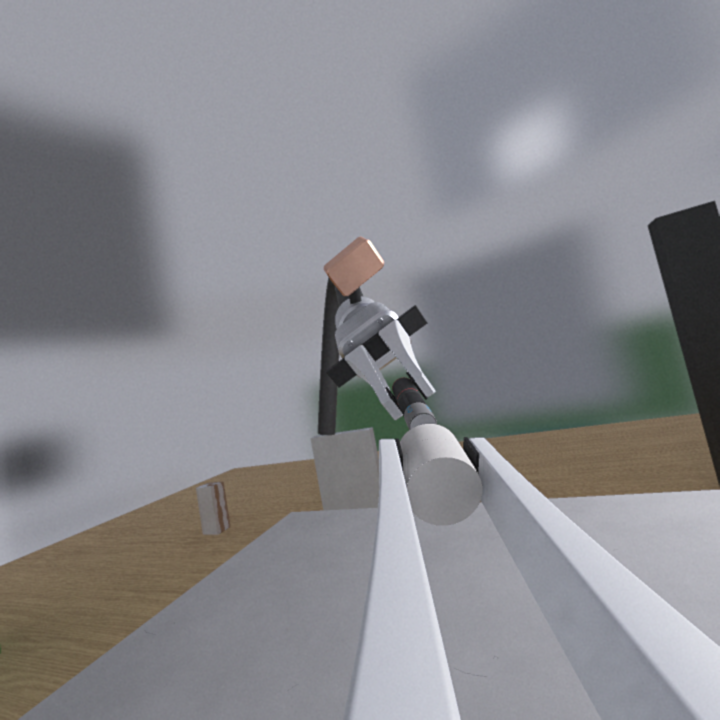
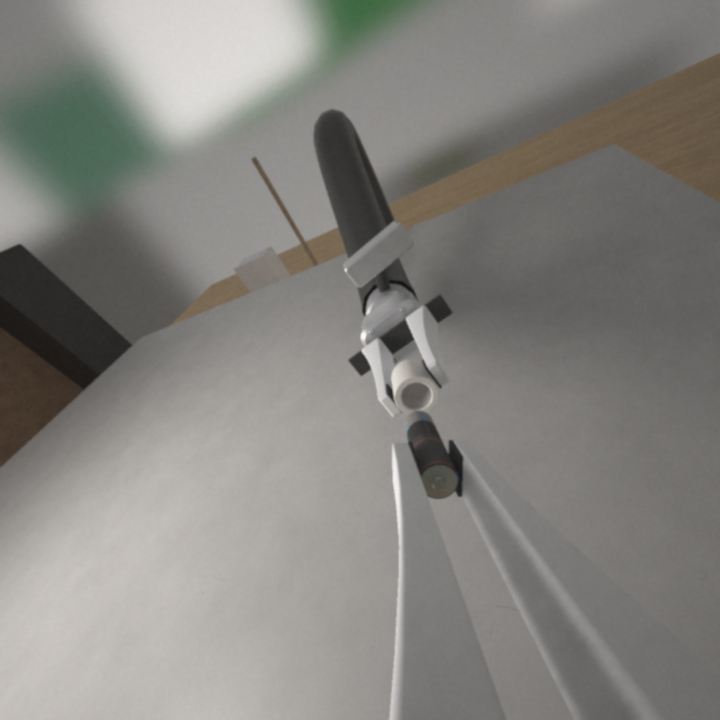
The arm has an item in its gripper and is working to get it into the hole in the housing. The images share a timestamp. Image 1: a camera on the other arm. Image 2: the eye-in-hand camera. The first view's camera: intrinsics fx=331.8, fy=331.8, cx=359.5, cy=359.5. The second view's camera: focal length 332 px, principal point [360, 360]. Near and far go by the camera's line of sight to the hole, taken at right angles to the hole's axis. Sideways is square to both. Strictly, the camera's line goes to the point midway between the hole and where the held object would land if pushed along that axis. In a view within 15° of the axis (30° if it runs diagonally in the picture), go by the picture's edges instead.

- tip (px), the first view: [423, 425]
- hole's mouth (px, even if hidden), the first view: [427, 452]
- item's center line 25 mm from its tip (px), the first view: [411, 404]
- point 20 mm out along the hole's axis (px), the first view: [419, 432]
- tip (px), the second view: [418, 423]
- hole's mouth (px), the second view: [416, 396]
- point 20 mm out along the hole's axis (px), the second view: [421, 413]
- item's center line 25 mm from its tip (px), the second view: [426, 447]
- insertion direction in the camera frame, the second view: [0.03, -0.34, 0.94]
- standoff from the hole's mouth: 0.0271 m
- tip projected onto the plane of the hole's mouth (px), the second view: [412, 399]
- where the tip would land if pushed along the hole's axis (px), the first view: [435, 451]

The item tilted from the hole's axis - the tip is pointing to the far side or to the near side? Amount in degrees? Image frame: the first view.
7° to the far side

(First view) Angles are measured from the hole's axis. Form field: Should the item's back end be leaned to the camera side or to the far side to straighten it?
The back end should be leaned 7° to the far side.

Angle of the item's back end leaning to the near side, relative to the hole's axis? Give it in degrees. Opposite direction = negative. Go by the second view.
7

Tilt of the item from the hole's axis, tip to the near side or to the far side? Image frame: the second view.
far side
